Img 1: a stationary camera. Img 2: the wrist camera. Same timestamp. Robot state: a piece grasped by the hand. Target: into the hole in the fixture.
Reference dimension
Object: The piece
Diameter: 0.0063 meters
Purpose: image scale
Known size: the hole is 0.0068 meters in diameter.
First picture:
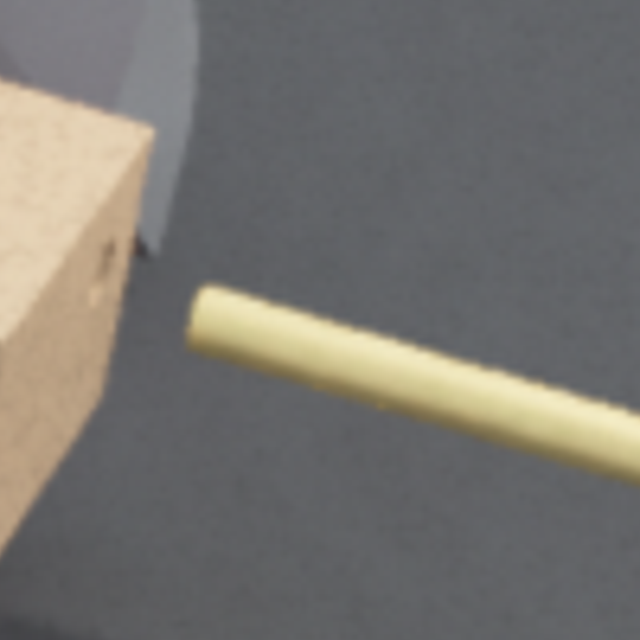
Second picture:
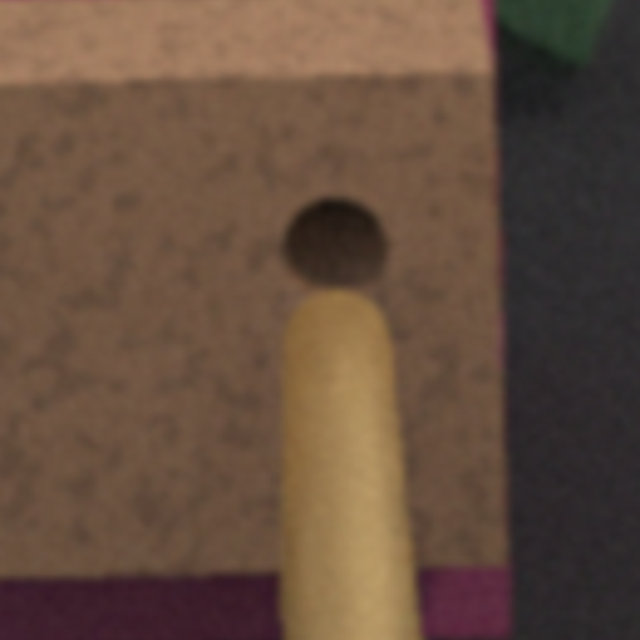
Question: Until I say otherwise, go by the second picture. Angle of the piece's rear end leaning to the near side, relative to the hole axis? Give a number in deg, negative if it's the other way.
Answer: 0
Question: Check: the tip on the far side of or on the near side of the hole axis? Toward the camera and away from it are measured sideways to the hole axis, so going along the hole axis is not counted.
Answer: far side
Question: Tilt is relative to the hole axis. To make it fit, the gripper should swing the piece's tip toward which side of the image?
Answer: Right
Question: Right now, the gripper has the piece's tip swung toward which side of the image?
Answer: Left
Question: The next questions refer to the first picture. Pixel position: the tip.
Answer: [197, 318]
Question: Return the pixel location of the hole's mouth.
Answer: [102, 273]
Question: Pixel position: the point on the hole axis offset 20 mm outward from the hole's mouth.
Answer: [298, 335]
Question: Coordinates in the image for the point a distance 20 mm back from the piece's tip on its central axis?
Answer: [395, 378]
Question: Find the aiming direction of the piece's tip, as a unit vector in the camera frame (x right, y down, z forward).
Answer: [-0.95, -0.29, 0.11]
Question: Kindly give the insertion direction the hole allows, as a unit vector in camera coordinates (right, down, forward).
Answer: [-0.95, -0.30, 0.13]
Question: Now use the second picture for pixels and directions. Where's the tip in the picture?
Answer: [336, 344]
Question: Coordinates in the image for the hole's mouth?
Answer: [335, 249]
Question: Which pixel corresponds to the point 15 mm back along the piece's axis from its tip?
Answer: [342, 465]
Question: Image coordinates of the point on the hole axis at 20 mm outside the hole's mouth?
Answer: [333, 390]
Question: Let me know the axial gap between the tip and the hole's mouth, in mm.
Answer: 10.0
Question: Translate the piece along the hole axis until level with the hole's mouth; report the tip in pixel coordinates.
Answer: [337, 276]
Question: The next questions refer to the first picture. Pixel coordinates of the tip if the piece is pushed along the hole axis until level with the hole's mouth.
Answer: [99, 287]
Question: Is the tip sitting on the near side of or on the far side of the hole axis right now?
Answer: far side
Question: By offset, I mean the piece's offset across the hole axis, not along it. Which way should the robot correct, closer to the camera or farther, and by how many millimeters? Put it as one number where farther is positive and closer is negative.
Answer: -1.0 mm
